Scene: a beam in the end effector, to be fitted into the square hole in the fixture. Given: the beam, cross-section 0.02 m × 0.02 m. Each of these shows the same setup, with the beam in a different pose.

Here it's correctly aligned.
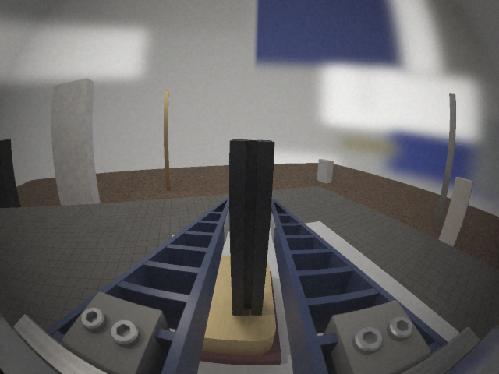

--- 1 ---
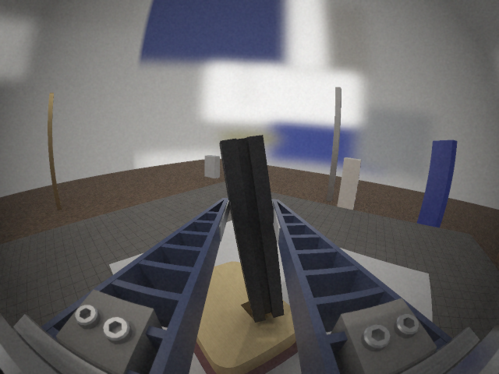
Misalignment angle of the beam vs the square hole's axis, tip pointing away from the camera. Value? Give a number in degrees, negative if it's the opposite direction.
-3
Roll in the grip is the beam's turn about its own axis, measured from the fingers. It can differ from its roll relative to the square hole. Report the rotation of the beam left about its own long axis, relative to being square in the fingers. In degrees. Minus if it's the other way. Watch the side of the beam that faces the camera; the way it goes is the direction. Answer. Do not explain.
-11
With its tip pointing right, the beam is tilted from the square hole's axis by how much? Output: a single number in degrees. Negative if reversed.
11
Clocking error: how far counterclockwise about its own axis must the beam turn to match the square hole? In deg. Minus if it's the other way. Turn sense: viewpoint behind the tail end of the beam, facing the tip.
23
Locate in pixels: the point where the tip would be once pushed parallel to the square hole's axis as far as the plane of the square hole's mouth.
(265, 312)

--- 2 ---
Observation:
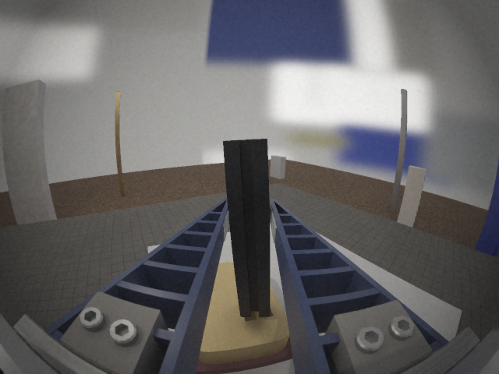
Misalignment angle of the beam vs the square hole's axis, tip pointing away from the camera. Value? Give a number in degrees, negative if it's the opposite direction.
-2
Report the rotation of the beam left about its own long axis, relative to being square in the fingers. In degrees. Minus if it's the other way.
2
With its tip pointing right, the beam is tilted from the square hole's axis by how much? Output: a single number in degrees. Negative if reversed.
5
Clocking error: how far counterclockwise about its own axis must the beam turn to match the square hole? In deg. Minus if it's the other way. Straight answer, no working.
17
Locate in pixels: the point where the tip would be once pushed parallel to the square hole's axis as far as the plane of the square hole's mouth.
(255, 310)

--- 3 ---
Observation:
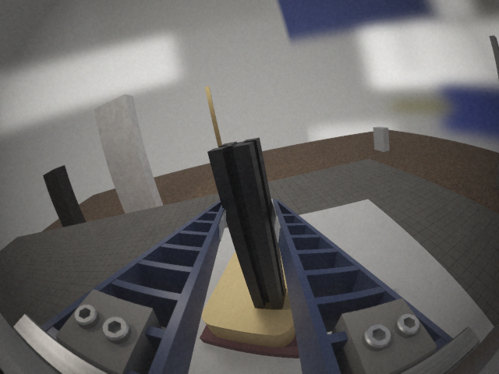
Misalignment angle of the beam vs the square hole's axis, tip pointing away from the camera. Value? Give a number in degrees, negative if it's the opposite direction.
0
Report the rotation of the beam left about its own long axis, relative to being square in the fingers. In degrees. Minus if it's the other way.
15
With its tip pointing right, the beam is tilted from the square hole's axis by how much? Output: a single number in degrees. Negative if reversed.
0
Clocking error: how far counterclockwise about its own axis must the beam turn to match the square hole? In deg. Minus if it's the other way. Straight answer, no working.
0
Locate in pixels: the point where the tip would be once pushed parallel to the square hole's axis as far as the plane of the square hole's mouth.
(270, 298)

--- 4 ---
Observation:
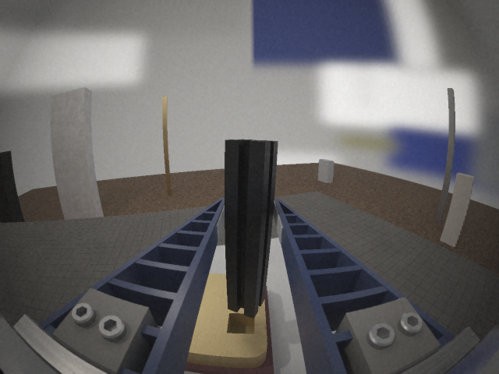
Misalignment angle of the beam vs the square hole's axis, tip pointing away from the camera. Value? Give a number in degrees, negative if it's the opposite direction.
0
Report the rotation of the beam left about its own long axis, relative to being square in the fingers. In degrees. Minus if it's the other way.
23
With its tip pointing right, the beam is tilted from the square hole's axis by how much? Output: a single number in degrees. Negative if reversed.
-3
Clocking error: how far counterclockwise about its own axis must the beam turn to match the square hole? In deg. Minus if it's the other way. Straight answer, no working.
23
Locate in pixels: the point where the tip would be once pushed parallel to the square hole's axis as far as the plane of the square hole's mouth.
(247, 320)

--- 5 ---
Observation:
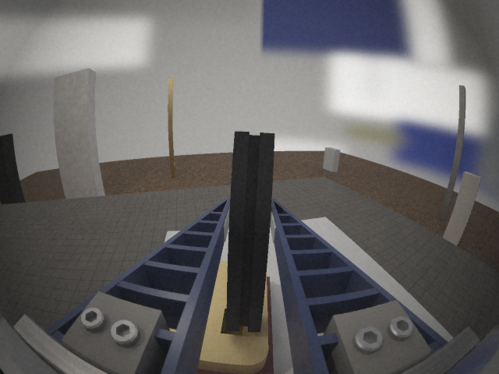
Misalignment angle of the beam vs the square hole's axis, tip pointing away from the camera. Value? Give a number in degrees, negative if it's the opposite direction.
-20
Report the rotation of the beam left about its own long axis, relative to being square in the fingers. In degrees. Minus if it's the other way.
0
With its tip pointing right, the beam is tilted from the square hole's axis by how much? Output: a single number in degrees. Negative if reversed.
-3
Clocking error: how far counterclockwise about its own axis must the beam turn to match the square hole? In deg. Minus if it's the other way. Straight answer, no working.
-2
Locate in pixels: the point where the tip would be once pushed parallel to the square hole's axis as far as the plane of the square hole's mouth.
(243, 324)

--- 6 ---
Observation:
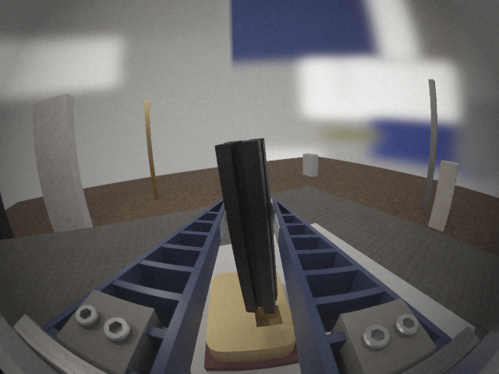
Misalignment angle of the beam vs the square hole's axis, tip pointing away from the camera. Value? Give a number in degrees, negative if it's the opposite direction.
1
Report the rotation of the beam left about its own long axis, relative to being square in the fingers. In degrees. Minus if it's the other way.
11
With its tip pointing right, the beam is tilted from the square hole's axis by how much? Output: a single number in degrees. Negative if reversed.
4
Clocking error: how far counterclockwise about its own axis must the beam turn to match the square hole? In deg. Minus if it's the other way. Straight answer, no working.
17
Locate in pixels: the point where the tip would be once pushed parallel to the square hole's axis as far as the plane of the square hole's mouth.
(262, 319)

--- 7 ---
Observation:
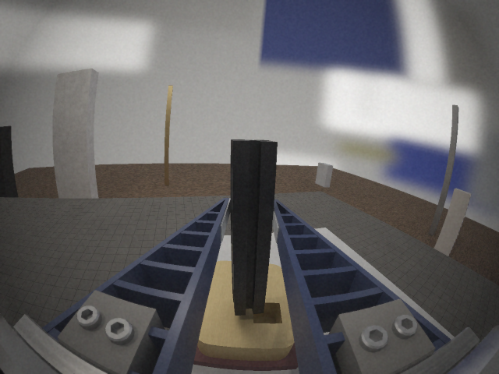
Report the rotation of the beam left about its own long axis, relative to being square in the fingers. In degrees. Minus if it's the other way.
-9
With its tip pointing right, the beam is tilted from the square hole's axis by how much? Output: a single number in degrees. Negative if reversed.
3
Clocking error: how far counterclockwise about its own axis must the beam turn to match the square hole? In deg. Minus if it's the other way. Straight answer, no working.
-9
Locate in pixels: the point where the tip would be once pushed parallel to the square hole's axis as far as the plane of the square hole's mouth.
(246, 309)
